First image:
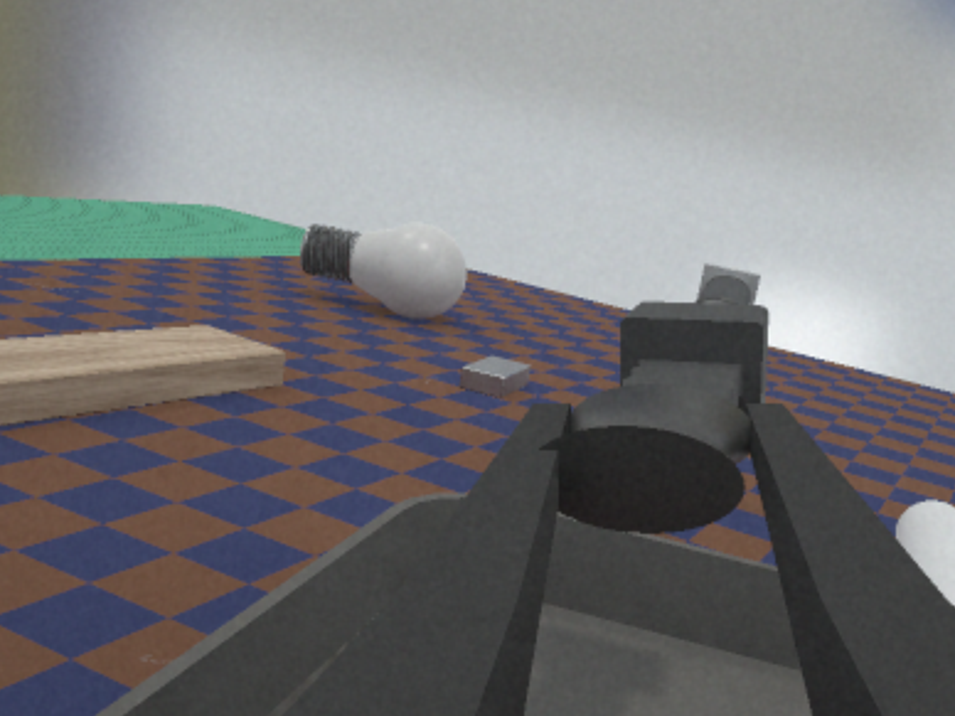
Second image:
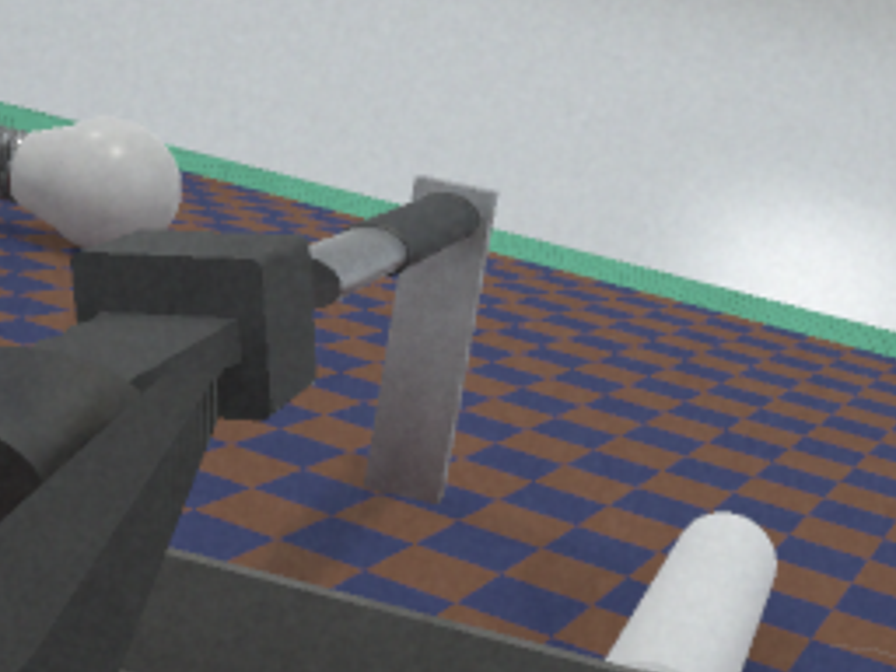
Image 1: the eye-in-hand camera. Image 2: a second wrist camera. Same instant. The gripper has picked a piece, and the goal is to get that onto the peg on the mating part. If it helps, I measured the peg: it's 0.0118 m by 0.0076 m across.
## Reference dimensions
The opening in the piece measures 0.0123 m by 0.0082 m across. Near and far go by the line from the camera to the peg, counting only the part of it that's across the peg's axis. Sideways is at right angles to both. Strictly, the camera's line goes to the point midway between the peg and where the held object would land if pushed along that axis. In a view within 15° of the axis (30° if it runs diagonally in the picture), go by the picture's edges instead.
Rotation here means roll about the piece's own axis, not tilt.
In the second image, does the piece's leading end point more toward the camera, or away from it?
Away
